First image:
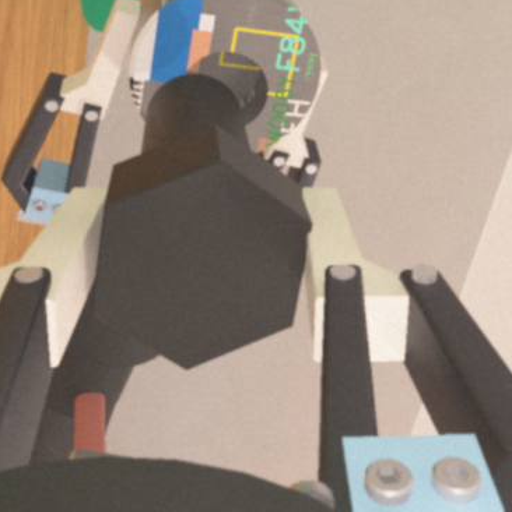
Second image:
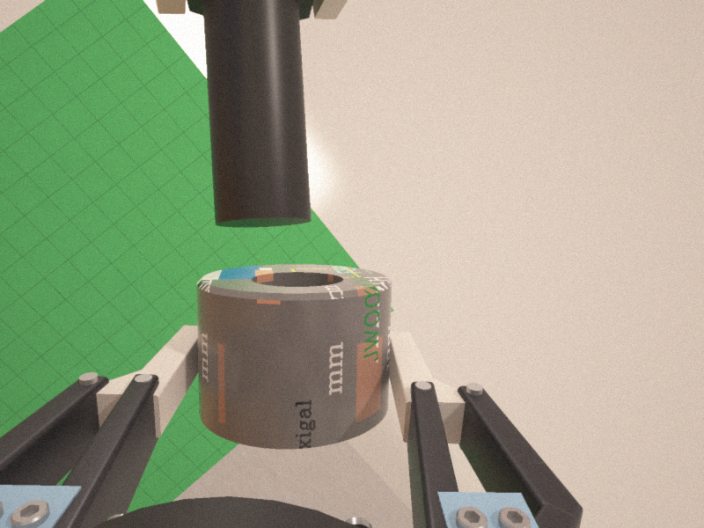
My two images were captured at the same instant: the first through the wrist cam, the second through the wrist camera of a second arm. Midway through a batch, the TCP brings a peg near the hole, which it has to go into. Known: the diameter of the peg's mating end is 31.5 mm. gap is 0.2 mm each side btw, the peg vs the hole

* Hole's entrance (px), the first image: [224, 92]
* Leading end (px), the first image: [194, 119]
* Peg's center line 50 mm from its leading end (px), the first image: [197, 177]
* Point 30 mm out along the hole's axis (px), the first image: [232, 131]
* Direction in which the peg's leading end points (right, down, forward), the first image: [-0.17, -0.27, 0.95]
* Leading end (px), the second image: [264, 222]
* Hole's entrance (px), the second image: [297, 278]
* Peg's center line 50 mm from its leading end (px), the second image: [255, 74]
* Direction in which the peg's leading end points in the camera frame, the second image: [0.06, 1.00, -0.01]
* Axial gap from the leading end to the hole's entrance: 19 mm
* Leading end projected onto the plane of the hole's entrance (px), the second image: [264, 280]
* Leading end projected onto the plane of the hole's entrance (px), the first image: [191, 94]

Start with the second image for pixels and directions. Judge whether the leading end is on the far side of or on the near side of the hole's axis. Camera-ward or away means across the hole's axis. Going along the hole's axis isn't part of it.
Near side

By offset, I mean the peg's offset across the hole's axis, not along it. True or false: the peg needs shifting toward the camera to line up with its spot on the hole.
False

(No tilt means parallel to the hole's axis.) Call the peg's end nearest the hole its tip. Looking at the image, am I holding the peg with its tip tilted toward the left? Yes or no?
No

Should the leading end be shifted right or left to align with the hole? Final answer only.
Right

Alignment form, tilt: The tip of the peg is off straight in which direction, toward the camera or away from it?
The tip is off straight by 8° toward the camera.

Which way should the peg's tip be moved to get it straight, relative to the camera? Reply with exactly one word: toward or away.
away

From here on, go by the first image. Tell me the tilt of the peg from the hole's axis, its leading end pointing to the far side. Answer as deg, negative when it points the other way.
8

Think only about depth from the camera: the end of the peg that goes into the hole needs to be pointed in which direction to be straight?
Toward the camera

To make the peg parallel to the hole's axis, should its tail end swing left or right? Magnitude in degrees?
0°
